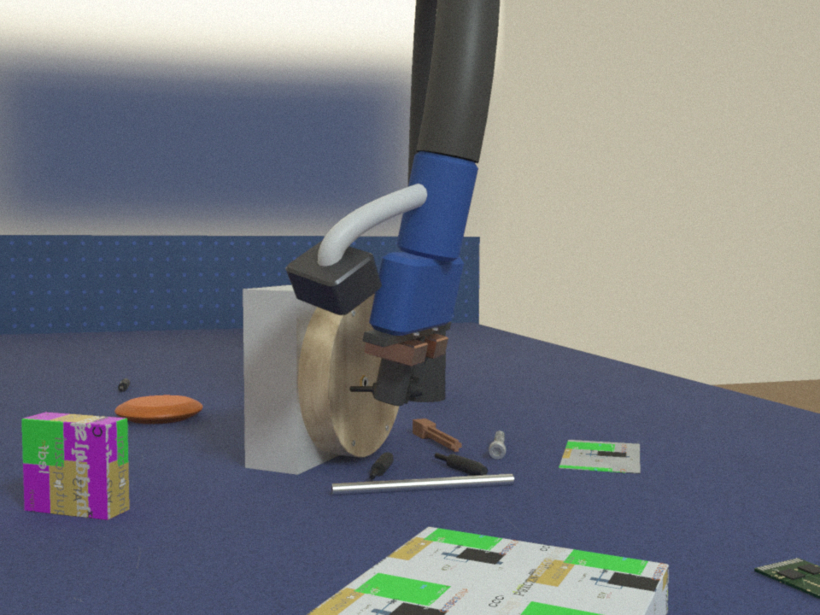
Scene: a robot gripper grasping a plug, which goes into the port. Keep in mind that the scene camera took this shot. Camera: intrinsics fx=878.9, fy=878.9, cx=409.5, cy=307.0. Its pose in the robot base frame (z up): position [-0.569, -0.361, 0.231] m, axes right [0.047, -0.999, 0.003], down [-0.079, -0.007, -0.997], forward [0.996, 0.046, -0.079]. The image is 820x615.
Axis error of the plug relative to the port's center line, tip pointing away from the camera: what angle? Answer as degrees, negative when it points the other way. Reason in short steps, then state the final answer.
If it were straight, the plug would be seen about 62° from end-on
It's seen about 64° from end-on
Its rear end leans 64 - 62 = 2° away from the camera, so its tip points towards the camera
Answer: -2

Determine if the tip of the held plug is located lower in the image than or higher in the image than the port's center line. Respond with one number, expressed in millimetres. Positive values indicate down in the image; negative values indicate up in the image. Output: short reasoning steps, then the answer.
Tip at (350, 388), port at (365, 382)
Gap along the axis ≈ 5.1 mm
Pushed straight in, it lands at (343, 388)
Its miss has a component of 7.2 px down in the image
Scale that way ≈ 1.46 px/mm
Offset = 7.2 / 1.46 = 4.9 mm
Answer: +4.9

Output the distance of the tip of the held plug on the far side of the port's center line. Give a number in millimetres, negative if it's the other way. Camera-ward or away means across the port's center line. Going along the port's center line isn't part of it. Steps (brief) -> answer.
Tip at (350, 388), port at (365, 382)
Gap along the axis ≈ 5.1 mm
Pushed straight in, it lands at (343, 388)
Its miss has a component of 21.1 px towards the camera
Scale that way ≈ 0.67 px/mm
Offset = 21.1 / 0.67 = 31.5 mm
Answer: -31.5

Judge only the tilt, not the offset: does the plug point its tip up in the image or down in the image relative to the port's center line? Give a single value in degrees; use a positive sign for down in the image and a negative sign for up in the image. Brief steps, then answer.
Tip at (350, 388)
50 mm back along its center line: (419, 390)
If it were straight, that would be at (418, 394)
The difference has a component of 4.5 px up in the image
At about 1.55 px/mm, that's 4.5 / 1.55 = 2.9 mm
Its rear end leans asin(2.9 / 50) = 3° that way, so its tip points down in the image
Answer: +3

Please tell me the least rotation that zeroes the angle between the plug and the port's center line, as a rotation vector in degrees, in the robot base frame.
[3, -1, -2]

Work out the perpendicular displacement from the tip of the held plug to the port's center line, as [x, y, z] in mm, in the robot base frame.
[29.5, -11.7, -1.1]

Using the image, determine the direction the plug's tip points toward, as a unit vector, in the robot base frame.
[0.33, 0.94, -0.05]
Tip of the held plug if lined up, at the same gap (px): (371, 383)
